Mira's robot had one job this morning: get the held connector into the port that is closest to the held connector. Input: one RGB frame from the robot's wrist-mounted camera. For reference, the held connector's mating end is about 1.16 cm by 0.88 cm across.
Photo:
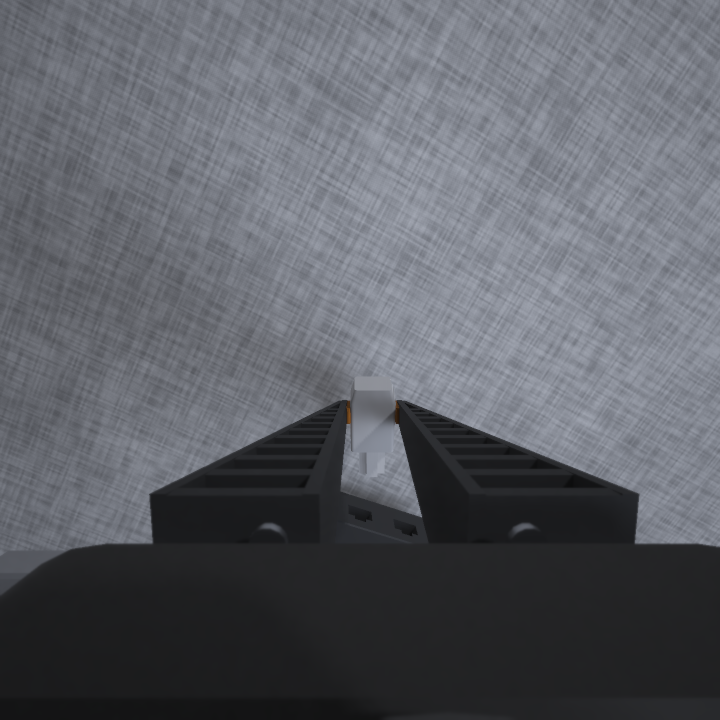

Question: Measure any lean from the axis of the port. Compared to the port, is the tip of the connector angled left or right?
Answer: Right.
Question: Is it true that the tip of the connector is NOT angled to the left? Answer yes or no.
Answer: yes
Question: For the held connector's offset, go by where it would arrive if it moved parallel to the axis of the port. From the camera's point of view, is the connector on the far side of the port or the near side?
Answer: The near side
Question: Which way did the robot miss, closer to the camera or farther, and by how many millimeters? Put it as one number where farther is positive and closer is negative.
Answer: -1.4 mm
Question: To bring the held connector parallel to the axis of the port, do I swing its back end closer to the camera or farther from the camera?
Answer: farther
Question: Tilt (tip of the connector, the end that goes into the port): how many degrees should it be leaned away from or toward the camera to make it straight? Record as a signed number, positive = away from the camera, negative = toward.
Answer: -20°
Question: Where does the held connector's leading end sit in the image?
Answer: (371, 468)
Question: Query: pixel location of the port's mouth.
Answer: (360, 512)
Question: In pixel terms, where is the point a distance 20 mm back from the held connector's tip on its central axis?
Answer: (372, 434)
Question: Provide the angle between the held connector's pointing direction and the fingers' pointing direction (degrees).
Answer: 70
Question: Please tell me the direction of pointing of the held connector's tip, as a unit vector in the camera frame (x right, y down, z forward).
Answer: [0.00, 0.89, 0.46]
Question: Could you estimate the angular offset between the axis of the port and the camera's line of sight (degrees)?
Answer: 58
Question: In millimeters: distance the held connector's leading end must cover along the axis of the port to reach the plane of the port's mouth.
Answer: 23.7 mm
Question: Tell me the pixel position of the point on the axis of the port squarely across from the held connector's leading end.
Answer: (378, 470)
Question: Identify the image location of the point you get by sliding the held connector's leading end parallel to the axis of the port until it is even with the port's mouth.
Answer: (353, 511)
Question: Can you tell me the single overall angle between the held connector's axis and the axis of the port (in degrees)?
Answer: 25
